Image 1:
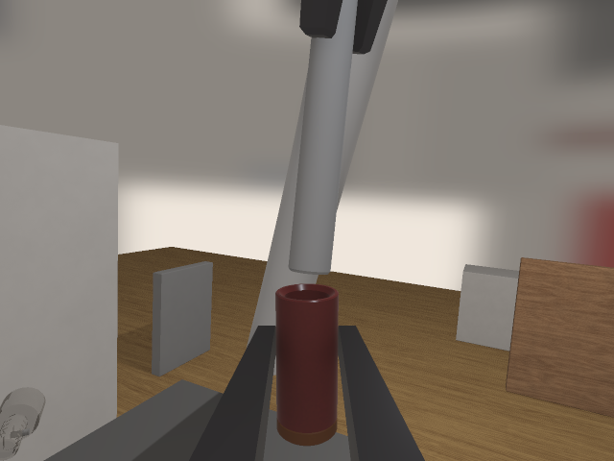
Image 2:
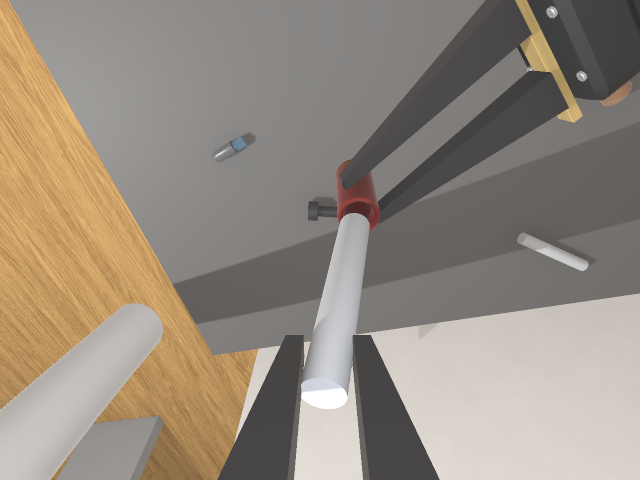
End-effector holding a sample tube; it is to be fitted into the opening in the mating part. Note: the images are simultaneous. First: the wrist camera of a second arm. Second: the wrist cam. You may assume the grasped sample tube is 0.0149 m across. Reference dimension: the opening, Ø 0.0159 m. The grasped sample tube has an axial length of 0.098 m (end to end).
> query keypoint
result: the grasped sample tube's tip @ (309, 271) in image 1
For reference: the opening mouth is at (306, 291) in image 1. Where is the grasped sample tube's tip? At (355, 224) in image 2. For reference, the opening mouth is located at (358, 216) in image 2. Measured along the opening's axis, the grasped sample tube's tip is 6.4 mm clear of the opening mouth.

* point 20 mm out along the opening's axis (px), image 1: (306, 234)
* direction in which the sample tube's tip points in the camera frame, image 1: [-0.10, 1.00, 0.00]
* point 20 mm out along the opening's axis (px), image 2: (361, 238)
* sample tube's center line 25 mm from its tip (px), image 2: (349, 253)
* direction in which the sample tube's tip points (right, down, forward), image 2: [0.17, -0.55, 0.82]
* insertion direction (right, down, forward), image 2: [0.02, -0.56, 0.83]
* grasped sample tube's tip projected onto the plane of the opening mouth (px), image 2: (354, 218)
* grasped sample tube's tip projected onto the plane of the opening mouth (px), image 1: (309, 289)
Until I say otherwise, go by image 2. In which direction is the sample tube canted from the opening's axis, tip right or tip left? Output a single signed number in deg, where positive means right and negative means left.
+9
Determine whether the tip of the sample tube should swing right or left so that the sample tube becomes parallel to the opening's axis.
left
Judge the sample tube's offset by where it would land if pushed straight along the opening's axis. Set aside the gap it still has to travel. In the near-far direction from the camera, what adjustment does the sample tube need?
Move it nearer the camera.
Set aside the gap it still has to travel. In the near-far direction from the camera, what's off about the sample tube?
It's too far from the camera.
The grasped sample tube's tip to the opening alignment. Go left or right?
right
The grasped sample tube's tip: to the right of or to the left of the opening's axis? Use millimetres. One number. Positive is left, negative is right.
+2.5
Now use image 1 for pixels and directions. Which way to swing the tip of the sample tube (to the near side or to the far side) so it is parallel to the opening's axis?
far side
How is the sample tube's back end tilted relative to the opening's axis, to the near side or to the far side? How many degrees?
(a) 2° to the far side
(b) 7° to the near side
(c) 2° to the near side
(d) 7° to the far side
d
